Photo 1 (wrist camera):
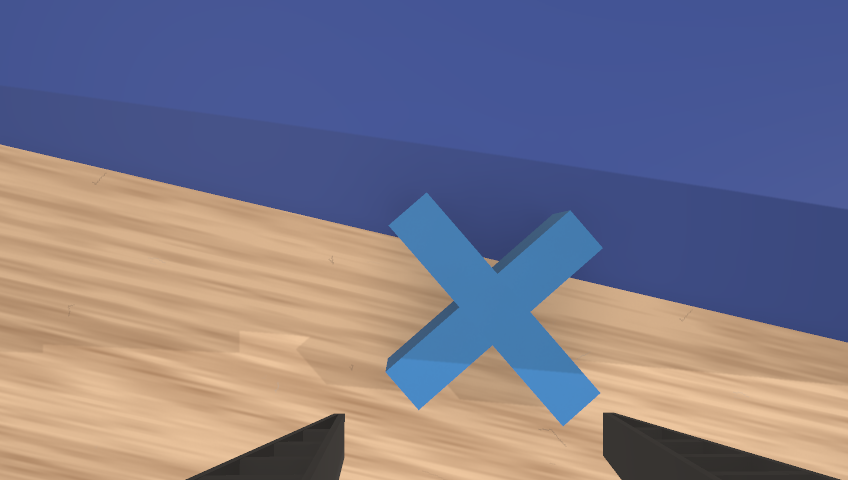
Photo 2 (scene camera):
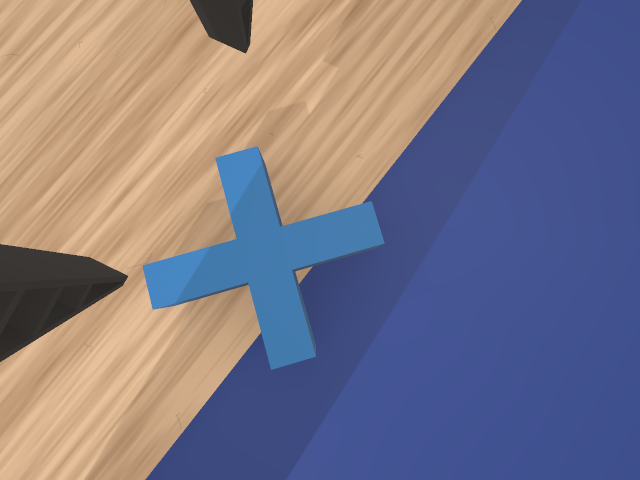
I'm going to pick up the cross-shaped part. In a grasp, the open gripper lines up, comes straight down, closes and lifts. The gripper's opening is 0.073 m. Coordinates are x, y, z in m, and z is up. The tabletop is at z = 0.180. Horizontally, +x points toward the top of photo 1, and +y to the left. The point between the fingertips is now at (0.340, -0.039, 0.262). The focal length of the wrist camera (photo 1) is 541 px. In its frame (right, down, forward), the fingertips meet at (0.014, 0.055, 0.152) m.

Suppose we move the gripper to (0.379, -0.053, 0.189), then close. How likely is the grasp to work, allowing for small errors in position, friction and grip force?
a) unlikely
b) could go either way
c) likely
c
